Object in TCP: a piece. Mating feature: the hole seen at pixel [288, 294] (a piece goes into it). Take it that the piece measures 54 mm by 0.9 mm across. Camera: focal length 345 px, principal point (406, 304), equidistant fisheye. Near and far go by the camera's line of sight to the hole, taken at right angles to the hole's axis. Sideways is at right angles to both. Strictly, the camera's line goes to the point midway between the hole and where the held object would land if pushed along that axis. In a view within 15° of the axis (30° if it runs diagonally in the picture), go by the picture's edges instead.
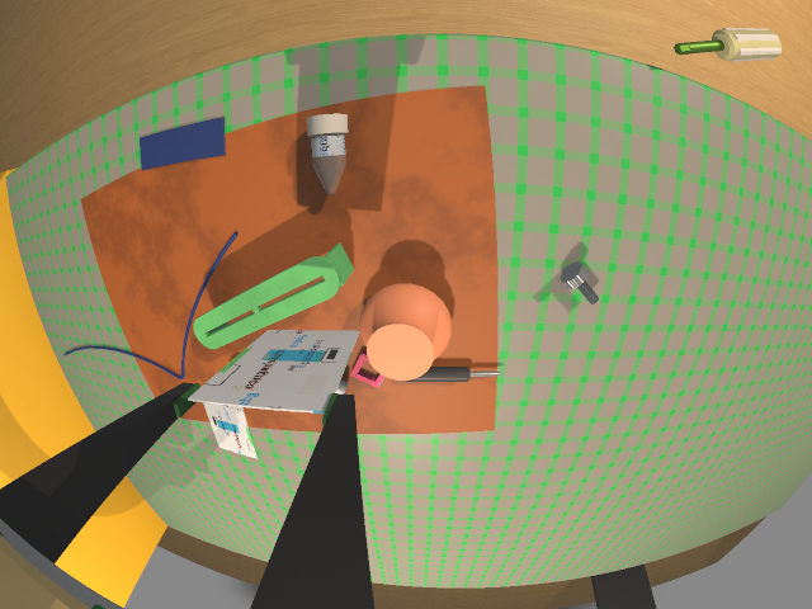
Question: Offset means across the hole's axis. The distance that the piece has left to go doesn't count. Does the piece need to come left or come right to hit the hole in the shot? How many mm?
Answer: Left, 25 mm

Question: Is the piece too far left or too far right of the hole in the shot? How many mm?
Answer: Right, 25 mm

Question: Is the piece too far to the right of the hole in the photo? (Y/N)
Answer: Y

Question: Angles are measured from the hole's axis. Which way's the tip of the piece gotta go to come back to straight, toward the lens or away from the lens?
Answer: Toward

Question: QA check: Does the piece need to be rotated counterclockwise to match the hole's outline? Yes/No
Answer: Yes

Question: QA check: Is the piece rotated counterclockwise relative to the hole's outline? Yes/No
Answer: No
